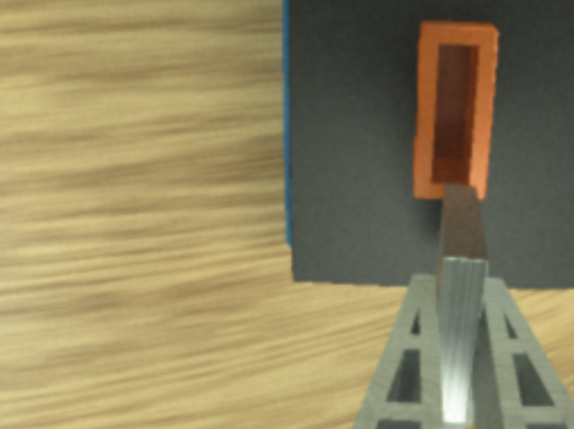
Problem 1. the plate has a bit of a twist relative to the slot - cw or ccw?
cw
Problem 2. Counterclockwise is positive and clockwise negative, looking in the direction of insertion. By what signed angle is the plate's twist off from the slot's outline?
-2°
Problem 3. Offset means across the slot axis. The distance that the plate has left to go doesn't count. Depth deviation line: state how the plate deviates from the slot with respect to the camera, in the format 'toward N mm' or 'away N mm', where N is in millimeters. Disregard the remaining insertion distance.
away 27.2 mm
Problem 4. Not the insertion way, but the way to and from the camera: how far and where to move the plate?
27.2 mm closer to the camera
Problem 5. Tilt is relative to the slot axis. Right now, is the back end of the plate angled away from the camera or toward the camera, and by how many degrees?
Toward the camera, 9 degrees
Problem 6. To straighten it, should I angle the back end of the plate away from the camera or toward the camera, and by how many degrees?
Away from the camera, 9 degrees
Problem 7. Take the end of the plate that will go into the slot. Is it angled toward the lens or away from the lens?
Away from the lens
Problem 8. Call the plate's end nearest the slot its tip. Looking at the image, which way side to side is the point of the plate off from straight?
Right
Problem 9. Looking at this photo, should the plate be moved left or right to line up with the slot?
It should be moved right.
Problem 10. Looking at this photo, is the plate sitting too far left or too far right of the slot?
It's sitting too far left.
